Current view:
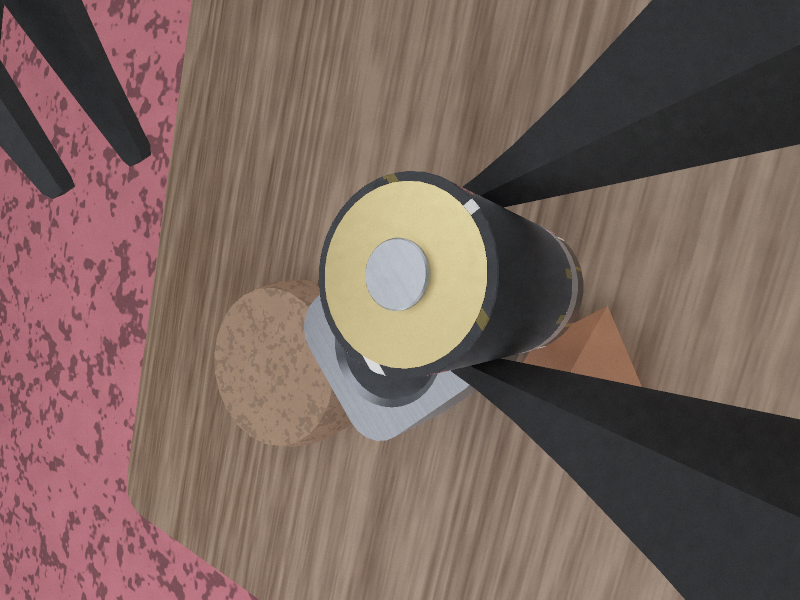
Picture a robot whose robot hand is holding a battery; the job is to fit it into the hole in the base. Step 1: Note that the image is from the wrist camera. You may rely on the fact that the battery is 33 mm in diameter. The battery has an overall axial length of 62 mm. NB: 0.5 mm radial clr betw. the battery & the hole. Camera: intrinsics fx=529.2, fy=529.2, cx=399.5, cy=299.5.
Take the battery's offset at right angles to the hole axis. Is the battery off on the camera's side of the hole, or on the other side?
the camera's side
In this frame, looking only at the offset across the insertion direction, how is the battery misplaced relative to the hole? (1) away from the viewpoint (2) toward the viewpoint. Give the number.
2
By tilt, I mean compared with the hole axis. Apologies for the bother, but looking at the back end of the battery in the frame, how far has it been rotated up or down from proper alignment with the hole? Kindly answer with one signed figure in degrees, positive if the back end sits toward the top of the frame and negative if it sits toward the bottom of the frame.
+2.5°
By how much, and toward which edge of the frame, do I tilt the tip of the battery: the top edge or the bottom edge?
2.5° toward the top edge
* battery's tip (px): (517, 287)
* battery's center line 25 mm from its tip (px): (482, 283)
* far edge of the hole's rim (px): (340, 350)
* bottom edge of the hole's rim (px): (393, 400)
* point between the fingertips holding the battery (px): (463, 283)
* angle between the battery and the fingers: 48.8°
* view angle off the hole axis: 31.8°
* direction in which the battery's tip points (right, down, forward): [0.50, 0.01, 0.87]
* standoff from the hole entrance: 2.6 mm
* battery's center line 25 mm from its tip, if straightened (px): (483, 288)
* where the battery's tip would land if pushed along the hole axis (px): (520, 287)
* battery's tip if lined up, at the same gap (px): (381, 345)
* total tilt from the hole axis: 2.5°
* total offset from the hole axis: 45.0 mm
